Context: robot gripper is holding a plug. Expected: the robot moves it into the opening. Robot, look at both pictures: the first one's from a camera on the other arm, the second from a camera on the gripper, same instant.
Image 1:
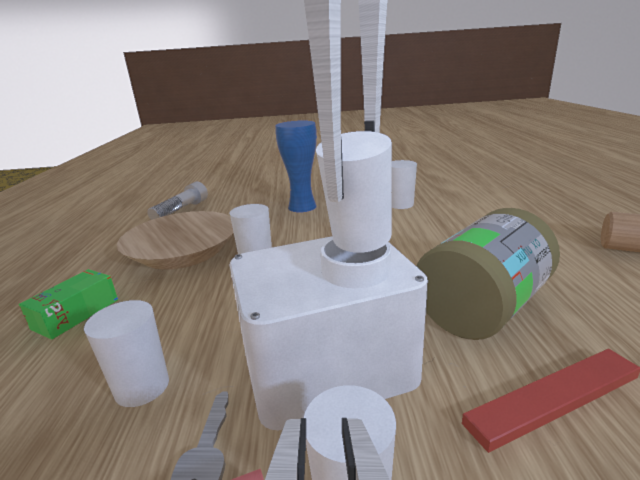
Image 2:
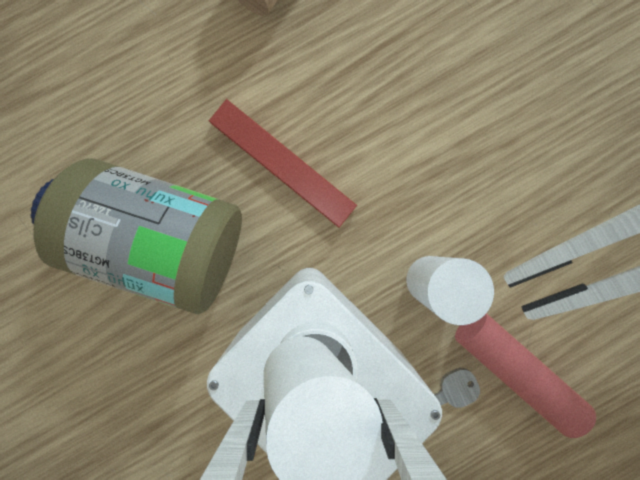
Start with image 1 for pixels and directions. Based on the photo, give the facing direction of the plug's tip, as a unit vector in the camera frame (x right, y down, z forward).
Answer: [0.14, 0.82, 0.56]
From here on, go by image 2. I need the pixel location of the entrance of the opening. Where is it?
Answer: (315, 371)
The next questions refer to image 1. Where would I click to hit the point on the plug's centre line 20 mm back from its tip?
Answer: (358, 198)
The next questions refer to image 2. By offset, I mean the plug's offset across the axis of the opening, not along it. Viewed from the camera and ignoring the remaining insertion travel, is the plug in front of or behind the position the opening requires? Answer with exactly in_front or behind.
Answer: in_front
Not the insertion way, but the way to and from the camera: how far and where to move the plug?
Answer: 1.0 mm farther from the camera
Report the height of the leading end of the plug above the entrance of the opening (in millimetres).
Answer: 4.5
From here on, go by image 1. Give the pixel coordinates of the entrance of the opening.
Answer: (355, 248)
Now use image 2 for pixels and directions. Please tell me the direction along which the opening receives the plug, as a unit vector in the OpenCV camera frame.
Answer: [-0.01, 0.00, 1.00]
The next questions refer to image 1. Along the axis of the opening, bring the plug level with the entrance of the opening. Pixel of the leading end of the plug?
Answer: (362, 243)
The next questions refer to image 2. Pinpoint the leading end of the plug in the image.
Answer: (300, 373)
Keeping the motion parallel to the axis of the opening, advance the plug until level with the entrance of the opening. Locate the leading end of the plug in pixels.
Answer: (300, 369)
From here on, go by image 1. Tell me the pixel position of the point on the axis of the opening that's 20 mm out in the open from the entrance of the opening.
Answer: (354, 208)
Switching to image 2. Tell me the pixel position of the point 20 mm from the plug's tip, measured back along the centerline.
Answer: (309, 395)
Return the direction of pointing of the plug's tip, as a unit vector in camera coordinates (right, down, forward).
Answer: [-0.19, 0.01, 0.98]
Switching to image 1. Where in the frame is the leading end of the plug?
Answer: (361, 235)
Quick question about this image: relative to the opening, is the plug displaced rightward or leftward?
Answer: It's displaced rightward.
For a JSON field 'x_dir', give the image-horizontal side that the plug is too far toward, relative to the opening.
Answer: right
